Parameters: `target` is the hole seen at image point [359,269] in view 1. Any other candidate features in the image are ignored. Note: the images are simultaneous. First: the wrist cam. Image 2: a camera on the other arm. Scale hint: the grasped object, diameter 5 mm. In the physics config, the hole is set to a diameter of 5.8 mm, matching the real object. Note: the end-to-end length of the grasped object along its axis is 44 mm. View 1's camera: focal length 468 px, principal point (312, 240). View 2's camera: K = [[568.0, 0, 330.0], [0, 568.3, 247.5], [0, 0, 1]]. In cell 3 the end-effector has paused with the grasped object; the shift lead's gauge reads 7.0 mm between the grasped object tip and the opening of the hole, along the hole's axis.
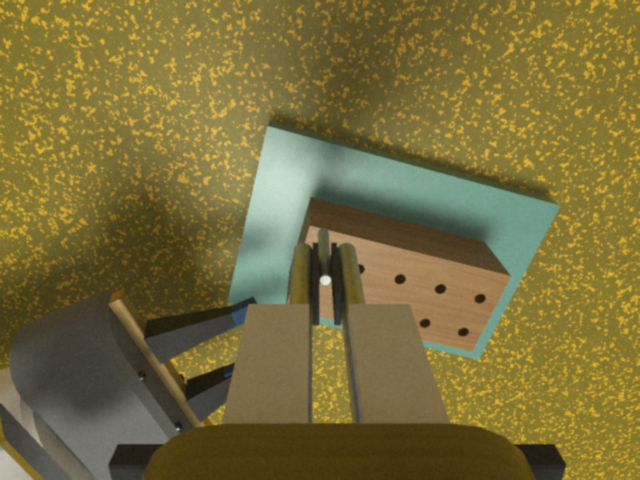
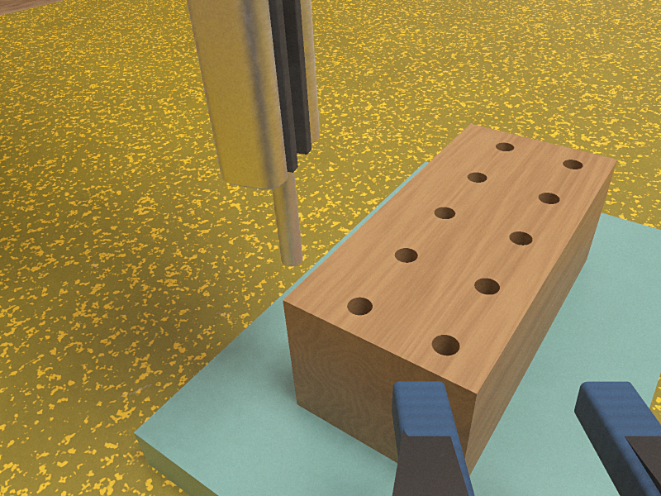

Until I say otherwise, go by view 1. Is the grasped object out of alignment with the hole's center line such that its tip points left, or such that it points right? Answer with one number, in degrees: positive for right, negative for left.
0
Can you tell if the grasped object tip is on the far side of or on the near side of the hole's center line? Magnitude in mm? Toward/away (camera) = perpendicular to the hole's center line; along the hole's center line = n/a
25.0 mm to the near side
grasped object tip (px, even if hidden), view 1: (323, 232)
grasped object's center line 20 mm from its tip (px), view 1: (324, 252)
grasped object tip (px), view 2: (292, 261)
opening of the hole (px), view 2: (406, 255)
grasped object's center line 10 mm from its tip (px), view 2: (288, 226)
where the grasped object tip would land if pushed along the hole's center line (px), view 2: (294, 283)
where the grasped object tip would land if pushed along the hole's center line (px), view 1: (322, 226)
